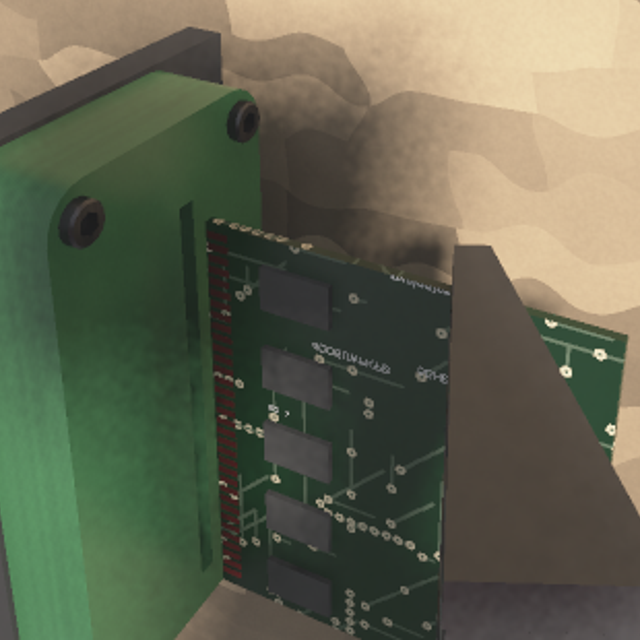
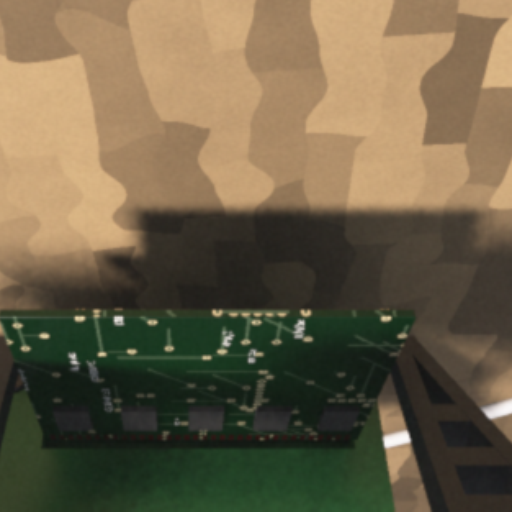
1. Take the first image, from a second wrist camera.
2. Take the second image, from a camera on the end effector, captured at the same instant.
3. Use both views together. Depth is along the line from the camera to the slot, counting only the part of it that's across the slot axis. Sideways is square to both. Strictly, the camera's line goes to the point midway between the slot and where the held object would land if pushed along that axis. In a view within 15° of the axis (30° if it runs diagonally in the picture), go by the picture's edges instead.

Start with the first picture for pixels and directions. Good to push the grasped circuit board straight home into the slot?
Yes. It's lined up and straight, so slide it straight in.
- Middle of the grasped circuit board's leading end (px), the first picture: [217, 411]
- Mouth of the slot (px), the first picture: [197, 400]
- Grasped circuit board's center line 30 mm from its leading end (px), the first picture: [383, 472]
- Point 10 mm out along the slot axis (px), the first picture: [249, 419]
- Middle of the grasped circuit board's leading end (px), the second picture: [201, 436]
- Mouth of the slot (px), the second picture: [198, 441]
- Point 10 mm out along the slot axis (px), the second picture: [198, 427]
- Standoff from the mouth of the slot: 4 mm
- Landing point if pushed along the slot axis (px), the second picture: [201, 442]
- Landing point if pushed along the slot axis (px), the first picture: [197, 404]
